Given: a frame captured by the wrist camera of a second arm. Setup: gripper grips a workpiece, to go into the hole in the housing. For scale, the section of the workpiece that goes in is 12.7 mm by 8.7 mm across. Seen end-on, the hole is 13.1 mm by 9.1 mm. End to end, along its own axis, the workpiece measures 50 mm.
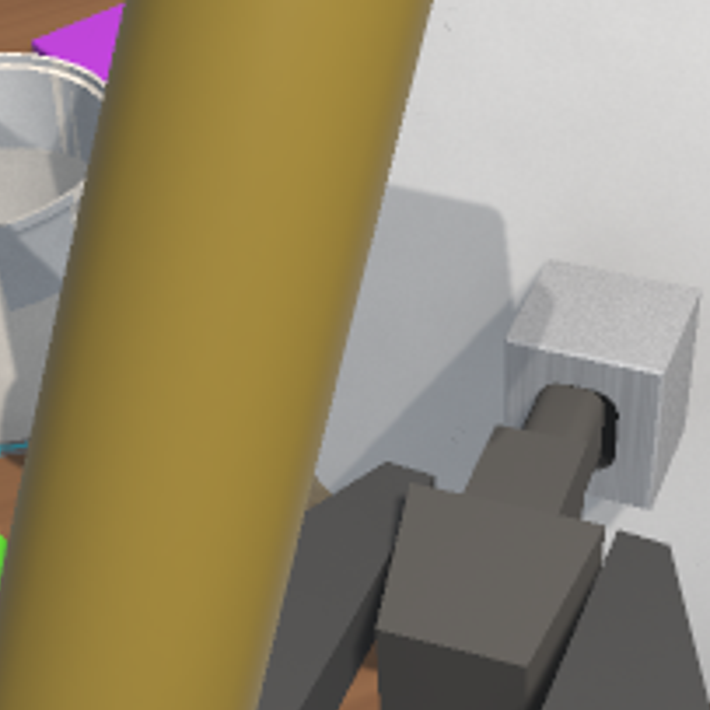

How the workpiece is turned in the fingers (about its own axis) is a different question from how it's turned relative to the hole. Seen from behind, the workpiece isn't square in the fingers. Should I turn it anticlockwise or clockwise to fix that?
clockwise
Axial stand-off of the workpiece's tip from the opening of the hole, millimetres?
0.5 mm
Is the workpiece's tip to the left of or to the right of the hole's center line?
left
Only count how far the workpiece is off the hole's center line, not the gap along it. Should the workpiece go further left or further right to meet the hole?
right
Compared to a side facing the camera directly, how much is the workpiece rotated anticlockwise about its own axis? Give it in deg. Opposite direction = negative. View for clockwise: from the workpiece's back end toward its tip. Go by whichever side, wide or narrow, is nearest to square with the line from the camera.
15
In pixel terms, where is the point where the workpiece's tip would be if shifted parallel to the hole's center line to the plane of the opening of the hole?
(571, 420)
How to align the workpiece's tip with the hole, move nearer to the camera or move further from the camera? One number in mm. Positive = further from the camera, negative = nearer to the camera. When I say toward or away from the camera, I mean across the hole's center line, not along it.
0.7
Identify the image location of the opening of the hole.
(579, 427)
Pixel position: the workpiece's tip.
(570, 422)
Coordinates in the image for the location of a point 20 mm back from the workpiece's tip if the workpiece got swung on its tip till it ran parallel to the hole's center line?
(519, 528)
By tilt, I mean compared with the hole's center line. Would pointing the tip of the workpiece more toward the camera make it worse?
No
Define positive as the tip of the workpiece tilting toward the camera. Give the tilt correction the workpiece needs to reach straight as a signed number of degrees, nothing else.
4
